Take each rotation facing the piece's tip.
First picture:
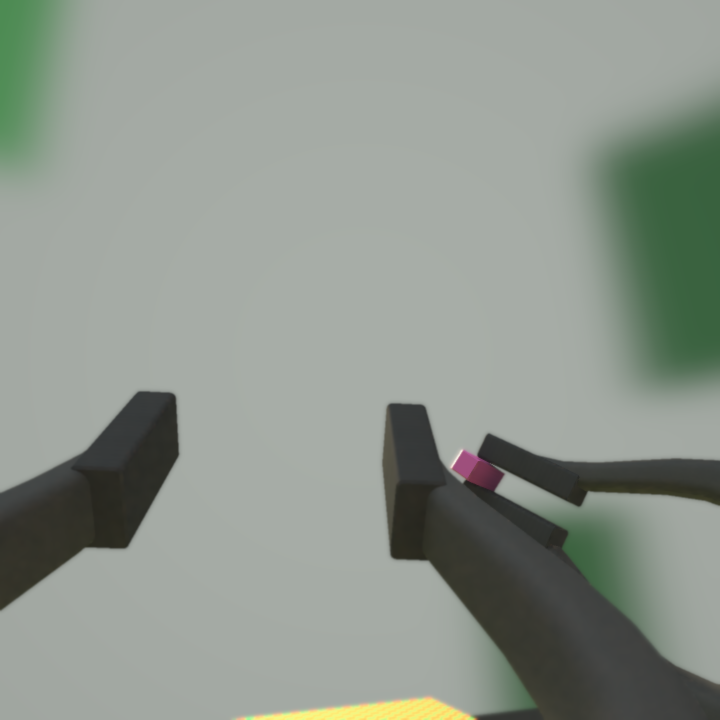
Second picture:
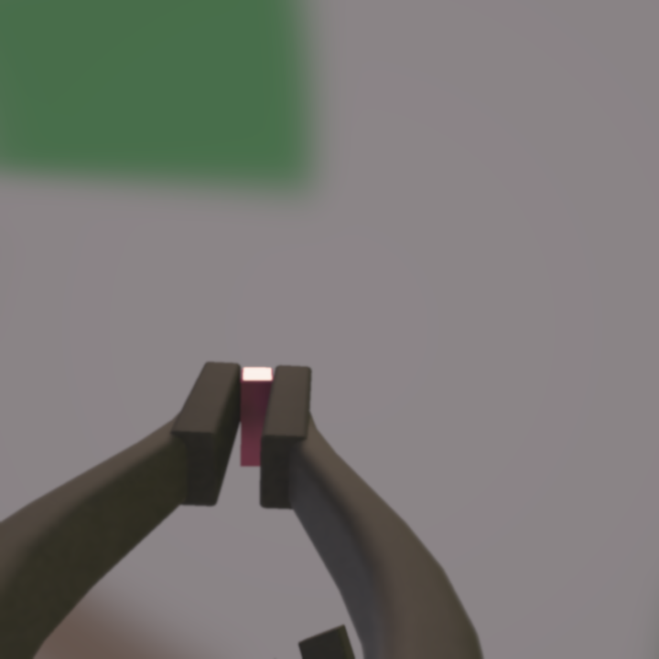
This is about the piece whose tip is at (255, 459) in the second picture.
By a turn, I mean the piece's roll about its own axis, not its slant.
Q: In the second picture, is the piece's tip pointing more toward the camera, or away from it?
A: away

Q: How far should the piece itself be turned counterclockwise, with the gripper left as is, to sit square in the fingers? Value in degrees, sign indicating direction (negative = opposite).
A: 6.7
